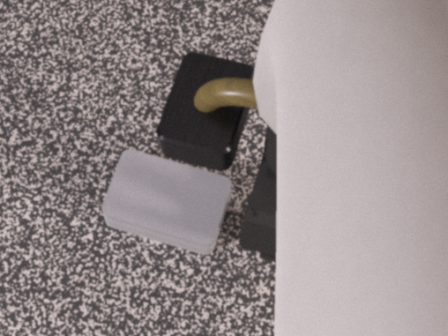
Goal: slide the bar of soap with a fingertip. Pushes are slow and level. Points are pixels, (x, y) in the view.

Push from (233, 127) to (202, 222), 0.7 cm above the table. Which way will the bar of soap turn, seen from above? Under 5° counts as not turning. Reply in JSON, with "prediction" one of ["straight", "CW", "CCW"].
{"prediction": "CW"}
